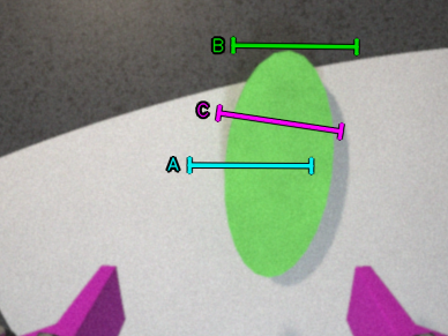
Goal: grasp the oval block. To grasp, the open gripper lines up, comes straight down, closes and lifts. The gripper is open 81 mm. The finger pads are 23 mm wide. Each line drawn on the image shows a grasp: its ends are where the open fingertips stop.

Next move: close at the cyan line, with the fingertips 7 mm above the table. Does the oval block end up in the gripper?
No
